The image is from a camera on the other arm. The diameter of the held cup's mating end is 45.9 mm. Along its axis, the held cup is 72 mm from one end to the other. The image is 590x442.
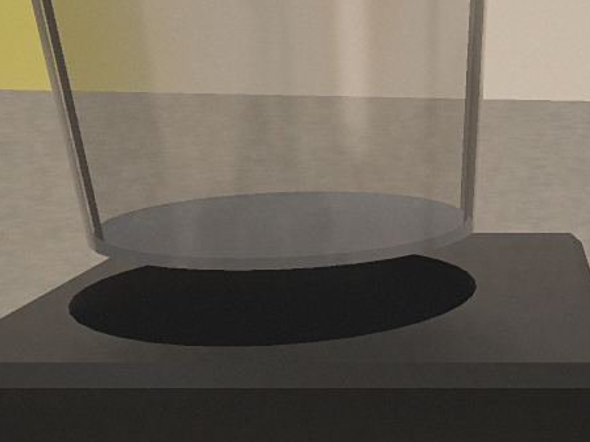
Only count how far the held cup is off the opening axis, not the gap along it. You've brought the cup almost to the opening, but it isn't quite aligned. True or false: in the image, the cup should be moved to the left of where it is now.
True
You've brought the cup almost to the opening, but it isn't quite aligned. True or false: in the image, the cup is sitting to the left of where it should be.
False
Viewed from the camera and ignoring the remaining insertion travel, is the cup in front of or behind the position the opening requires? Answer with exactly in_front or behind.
in_front
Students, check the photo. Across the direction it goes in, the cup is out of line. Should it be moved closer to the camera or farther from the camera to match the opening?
Farther
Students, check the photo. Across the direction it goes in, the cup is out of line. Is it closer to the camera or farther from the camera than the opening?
Closer
